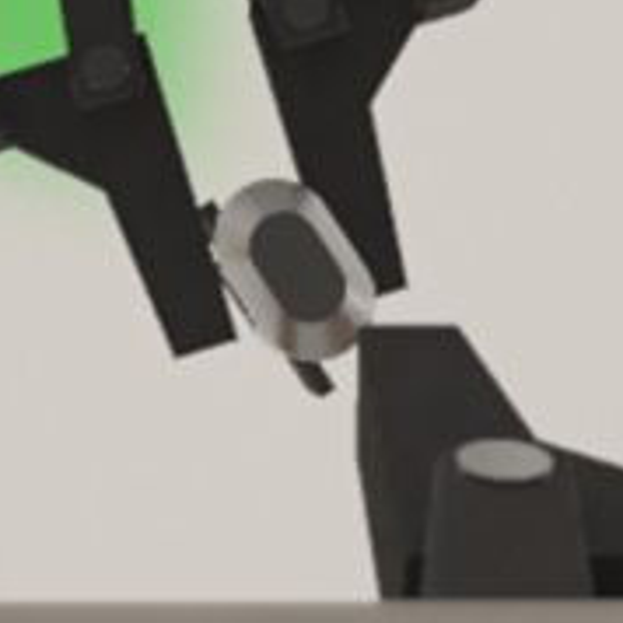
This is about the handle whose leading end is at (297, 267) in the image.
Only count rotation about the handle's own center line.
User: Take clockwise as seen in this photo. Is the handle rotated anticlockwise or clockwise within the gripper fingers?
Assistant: anticlockwise
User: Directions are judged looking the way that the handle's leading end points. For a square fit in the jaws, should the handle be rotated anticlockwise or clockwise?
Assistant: anticlockwise
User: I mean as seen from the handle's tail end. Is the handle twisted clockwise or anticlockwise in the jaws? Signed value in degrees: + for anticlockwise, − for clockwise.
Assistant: -16
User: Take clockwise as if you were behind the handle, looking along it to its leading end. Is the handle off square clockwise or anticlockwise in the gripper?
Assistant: clockwise
